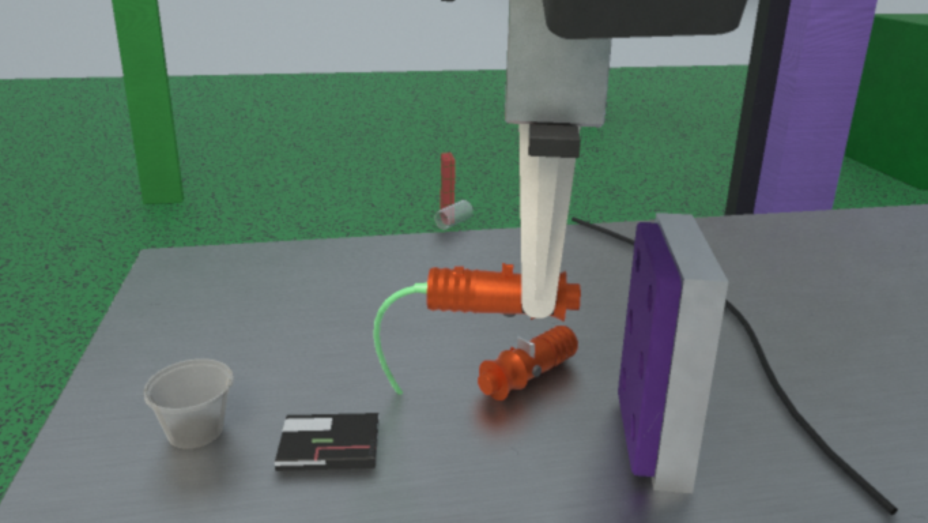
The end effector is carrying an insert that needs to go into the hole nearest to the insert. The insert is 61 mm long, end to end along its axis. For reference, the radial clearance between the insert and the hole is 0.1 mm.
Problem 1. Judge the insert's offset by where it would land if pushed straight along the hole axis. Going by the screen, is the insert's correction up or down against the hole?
The correction is up on the screen.
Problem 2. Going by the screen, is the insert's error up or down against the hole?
The error is down on the screen.
